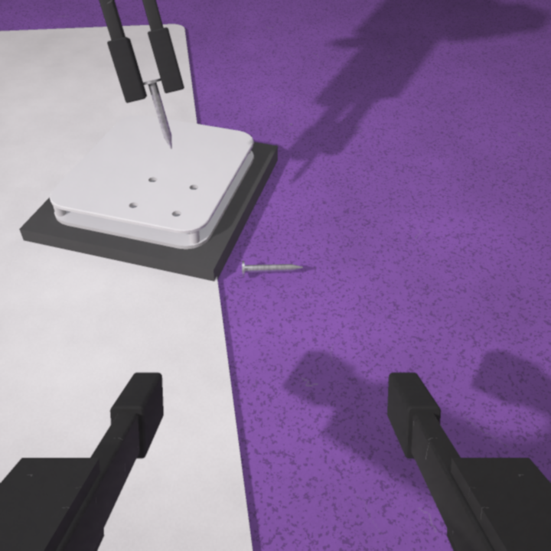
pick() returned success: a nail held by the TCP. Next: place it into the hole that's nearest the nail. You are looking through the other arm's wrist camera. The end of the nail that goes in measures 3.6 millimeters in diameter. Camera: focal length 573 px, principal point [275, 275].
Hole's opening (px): [176, 213]
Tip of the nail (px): [171, 148]
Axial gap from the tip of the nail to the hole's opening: 37.0 mm
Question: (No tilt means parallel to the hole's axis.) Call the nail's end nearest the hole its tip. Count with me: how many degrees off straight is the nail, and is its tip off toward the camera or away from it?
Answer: 24 degrees, toward the camera.
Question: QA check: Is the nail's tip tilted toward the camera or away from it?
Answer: The tip is tilted 24° toward the camera.
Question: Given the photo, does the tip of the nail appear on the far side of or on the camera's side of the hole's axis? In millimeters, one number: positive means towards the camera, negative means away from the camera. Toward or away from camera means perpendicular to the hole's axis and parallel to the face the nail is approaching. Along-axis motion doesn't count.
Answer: 3.1
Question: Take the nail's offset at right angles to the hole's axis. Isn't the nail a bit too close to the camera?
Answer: Yes
